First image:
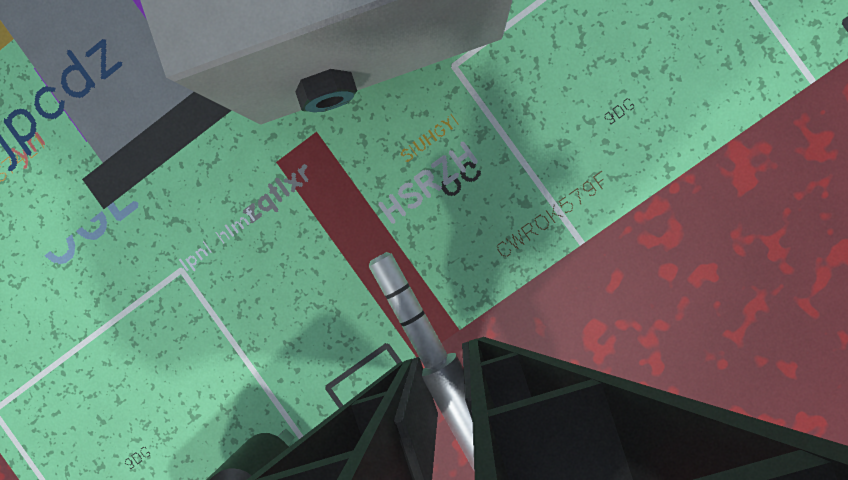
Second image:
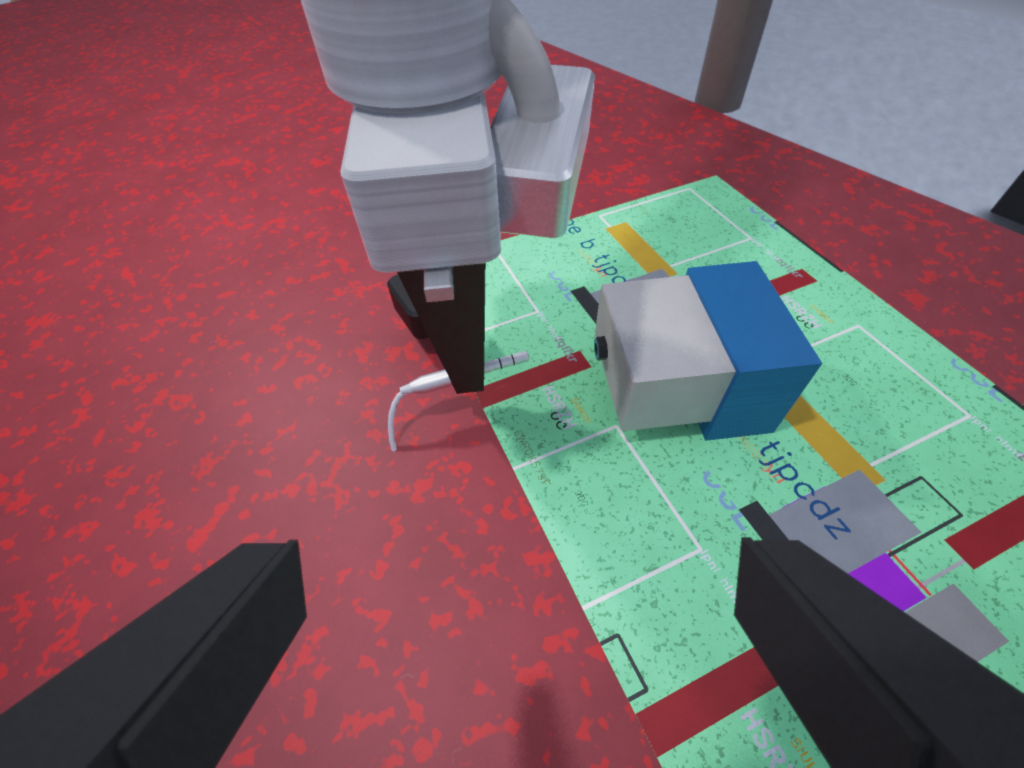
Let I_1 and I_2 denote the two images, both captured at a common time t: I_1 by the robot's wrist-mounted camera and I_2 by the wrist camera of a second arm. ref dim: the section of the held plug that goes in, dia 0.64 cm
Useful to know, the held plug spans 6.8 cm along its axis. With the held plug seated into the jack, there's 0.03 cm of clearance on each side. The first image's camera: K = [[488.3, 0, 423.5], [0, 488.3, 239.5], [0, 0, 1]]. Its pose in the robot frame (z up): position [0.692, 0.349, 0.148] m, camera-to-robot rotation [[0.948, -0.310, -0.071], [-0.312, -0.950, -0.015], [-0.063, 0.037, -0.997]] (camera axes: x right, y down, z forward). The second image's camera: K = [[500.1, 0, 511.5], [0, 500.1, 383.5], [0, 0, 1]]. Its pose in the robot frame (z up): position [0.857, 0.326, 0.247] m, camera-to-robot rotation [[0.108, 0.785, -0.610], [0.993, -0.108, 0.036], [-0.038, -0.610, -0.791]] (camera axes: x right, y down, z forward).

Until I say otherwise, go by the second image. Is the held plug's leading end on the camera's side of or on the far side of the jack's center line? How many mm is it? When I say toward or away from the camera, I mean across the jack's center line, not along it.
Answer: 1 mm to the far side

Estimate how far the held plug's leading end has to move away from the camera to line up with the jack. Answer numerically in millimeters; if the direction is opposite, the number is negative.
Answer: -1

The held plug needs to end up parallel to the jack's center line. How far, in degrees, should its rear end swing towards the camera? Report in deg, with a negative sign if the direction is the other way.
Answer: -5

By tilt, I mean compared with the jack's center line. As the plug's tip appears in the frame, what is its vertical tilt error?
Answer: Tip tilted up

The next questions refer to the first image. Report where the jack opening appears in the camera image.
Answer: [329, 102]

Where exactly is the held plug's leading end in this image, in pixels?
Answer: [378, 256]

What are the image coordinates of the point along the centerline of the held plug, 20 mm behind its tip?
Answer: [418, 328]

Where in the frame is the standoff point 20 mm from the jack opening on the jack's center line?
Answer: [356, 181]

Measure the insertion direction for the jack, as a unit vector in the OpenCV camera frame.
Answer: [-0.31, -0.95, -0.02]

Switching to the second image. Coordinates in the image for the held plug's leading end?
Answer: [528, 355]

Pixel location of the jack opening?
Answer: [596, 348]

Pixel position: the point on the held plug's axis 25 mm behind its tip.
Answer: [486, 367]

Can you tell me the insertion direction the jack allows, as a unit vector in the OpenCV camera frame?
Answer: [0.99, -0.11, 0.04]

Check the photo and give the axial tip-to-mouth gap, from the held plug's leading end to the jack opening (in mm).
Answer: 39

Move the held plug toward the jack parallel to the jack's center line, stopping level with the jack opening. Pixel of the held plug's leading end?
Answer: [596, 348]

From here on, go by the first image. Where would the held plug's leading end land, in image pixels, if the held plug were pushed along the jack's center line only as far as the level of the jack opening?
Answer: [327, 103]

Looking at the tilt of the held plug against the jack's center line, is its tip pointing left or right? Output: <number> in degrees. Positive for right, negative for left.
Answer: -11

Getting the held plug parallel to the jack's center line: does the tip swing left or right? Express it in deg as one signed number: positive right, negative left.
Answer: +11
